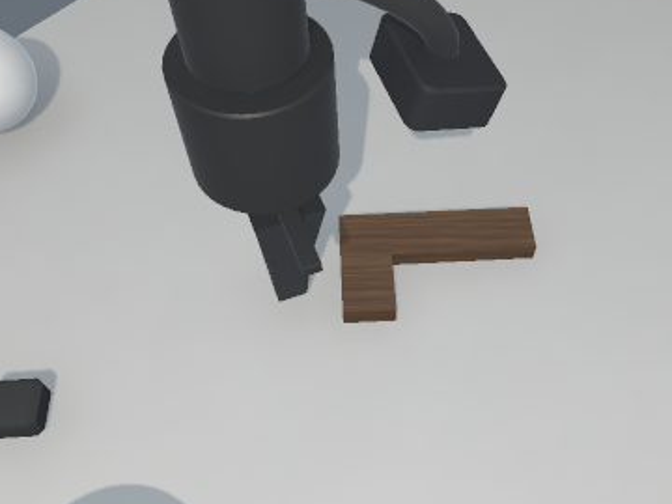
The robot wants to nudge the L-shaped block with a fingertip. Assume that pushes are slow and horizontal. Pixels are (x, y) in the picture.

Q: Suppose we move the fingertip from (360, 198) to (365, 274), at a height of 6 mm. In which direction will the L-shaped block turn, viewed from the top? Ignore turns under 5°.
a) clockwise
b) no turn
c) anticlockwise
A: c

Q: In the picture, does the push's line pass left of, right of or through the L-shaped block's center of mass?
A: Left of it

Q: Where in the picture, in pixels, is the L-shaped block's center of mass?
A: (419, 249)

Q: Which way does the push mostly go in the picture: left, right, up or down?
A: down
